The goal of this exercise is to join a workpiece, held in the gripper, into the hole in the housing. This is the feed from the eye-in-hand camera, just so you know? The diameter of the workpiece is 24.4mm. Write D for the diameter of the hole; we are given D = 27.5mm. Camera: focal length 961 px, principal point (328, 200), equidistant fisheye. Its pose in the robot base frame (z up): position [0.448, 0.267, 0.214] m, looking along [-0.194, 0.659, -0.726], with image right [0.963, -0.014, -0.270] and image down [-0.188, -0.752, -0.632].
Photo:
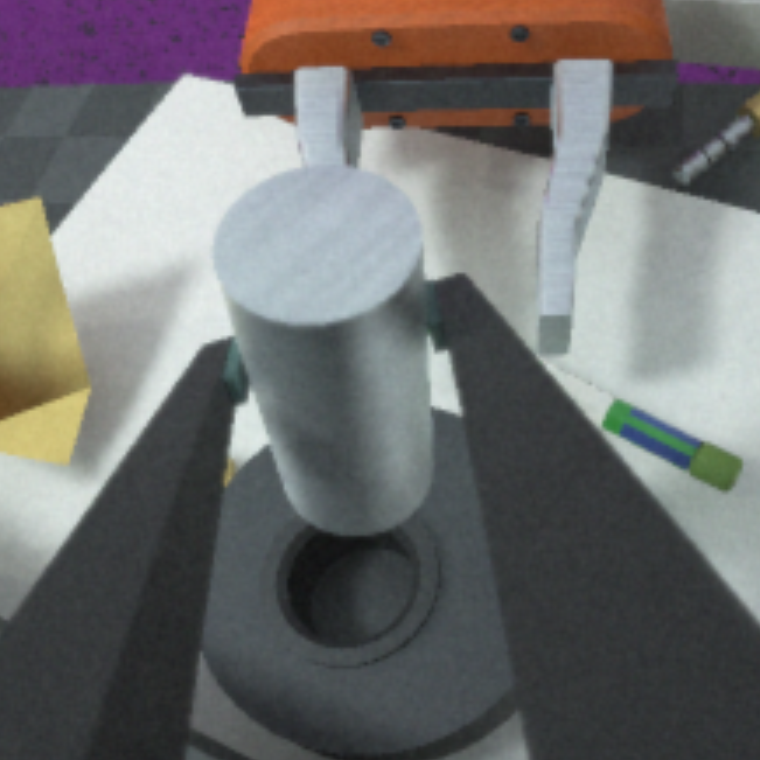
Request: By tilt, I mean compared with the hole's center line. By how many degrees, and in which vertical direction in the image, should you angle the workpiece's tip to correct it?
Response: 3° up
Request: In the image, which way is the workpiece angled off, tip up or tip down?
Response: Tip down
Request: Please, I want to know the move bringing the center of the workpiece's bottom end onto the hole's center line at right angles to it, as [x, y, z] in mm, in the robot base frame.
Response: [-15.4, -0.5, 0.0]
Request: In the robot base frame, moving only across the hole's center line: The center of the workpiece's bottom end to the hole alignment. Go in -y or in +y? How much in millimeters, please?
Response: 0 mm
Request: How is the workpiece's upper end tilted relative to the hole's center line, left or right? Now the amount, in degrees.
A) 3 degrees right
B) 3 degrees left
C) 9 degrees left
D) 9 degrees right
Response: D
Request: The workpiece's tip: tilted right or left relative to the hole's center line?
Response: Left
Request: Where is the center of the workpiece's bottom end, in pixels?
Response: (357, 467)
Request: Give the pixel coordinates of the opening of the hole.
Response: (346, 577)
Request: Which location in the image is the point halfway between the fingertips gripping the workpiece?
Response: (336, 320)
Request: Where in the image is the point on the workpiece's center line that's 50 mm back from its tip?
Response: (322, 271)
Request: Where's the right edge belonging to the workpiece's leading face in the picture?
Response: (433, 463)
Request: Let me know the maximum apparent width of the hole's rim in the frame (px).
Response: 129 px
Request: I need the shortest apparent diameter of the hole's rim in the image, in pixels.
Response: 117 px
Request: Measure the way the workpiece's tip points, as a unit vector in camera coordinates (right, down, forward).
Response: [0.11, 0.69, 0.72]
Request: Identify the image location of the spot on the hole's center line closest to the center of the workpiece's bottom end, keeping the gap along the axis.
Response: (266, 481)
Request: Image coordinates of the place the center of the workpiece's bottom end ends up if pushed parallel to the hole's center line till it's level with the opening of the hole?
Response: (419, 567)
